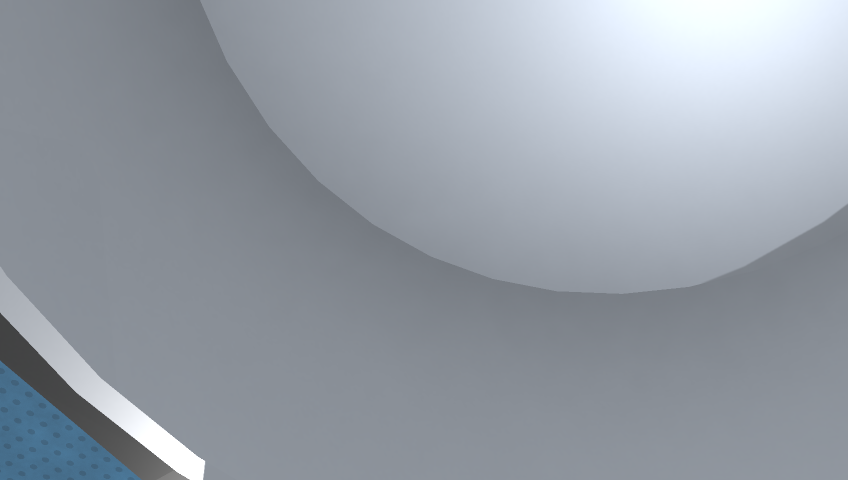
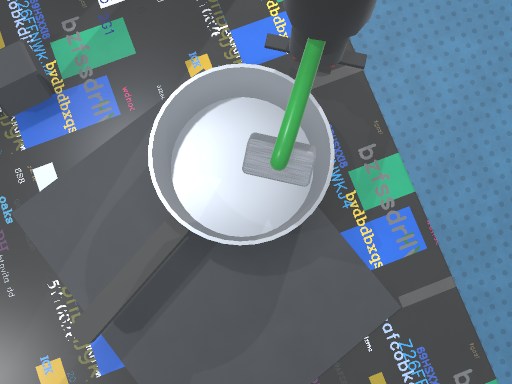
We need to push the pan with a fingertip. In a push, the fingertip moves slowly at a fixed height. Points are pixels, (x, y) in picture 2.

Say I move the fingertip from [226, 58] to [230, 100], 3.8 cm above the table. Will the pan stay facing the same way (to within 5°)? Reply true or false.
true

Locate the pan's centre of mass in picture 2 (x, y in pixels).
[236, 167]
